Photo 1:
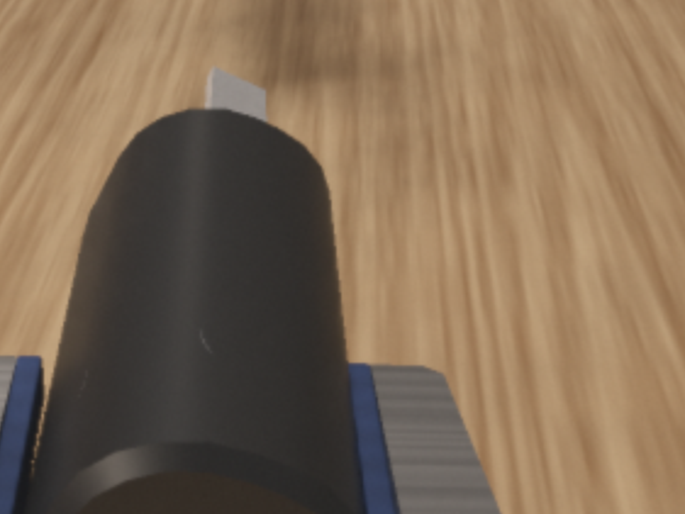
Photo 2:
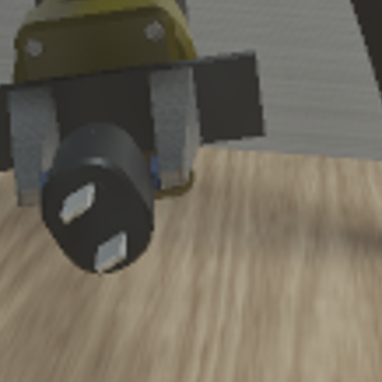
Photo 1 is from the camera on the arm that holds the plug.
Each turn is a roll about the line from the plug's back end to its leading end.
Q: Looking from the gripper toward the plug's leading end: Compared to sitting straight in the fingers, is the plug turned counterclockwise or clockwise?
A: Clockwise
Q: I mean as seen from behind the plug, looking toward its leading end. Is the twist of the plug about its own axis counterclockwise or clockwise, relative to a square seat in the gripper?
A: Clockwise
